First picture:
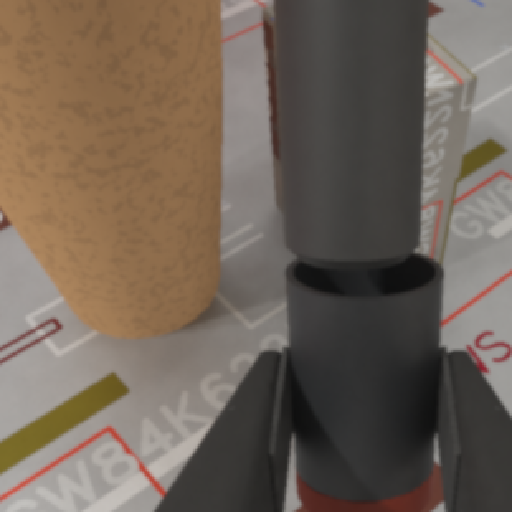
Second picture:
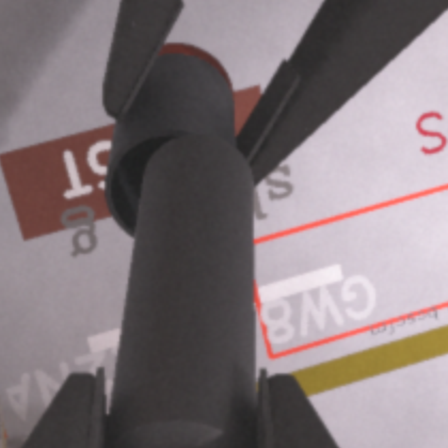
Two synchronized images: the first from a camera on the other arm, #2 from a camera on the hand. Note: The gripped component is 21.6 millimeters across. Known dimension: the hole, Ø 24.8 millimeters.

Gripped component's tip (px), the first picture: [352, 253]
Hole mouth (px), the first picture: [364, 270]
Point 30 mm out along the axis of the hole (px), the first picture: [364, 85]
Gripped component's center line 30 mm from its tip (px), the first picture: [351, 49]
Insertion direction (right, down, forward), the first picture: [0.00, 0.89, 0.46]
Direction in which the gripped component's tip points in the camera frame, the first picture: [0.00, 0.90, 0.43]
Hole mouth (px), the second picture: [170, 192]
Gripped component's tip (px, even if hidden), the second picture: [198, 180]
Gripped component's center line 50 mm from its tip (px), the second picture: [188, 339]
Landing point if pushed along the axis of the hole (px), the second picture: [198, 166]
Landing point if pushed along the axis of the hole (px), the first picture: [352, 286]
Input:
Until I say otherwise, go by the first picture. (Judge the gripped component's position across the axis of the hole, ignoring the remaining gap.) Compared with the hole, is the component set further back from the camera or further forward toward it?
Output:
Further forward
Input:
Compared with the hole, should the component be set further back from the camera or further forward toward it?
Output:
Further back
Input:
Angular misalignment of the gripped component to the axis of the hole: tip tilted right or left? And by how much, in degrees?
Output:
0°
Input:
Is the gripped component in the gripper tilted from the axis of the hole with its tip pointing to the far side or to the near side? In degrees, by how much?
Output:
Near side, 2°
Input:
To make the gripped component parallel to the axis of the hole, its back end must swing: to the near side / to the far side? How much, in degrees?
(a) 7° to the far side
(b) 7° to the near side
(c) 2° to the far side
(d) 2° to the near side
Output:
d
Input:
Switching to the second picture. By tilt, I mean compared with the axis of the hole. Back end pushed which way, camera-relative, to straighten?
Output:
Toward the camera.
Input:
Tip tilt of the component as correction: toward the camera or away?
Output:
As correction, the tip should be tilted 2° away from the camera.
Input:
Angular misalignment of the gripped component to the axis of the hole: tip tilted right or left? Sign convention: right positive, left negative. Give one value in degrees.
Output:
1
